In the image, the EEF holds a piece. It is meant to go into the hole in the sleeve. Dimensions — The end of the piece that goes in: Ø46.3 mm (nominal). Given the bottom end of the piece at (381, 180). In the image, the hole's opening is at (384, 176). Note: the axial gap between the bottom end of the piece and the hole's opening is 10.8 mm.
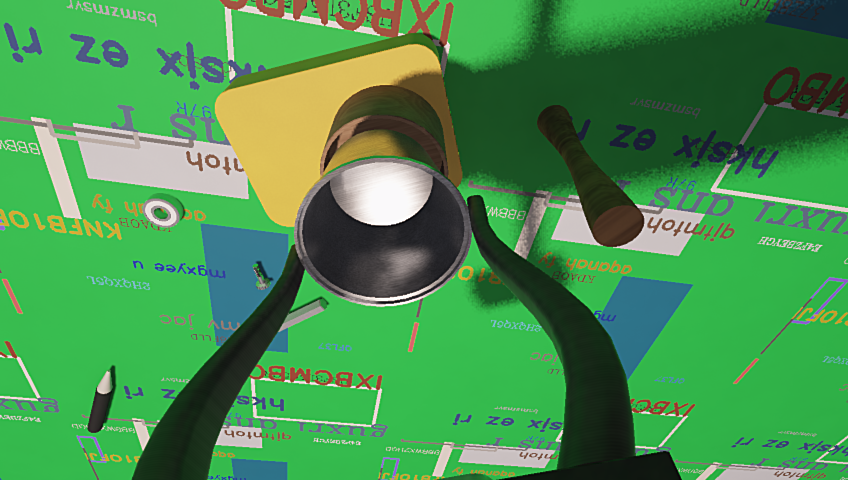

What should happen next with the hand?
Tilt the piece's rear end 4° left and 3° to the far side, pivoting on its leading end. Move the piece 3.7 mm to the far side. Then slide it straight in.
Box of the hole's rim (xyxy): [323, 119, 444, 225]
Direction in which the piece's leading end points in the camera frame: [-0.10, -0.56, 0.83]
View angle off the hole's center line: 29°
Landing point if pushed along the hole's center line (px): (382, 168)
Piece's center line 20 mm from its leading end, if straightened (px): (379, 205)
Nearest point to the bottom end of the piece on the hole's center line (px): (383, 188)
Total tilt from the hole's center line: 5°
